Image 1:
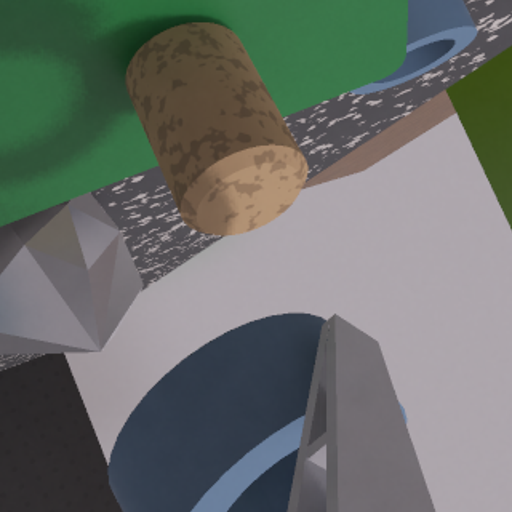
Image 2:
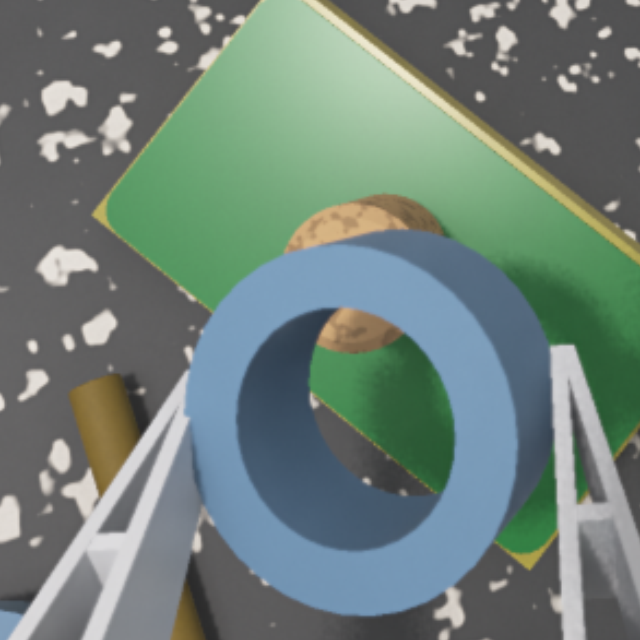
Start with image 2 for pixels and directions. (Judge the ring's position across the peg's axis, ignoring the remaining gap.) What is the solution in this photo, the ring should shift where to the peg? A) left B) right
A

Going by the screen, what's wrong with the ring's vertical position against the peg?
It's low

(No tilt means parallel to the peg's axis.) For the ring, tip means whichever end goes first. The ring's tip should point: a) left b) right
a

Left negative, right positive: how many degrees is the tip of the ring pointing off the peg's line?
14.8°

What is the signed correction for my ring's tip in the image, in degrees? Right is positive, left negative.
-14.8°
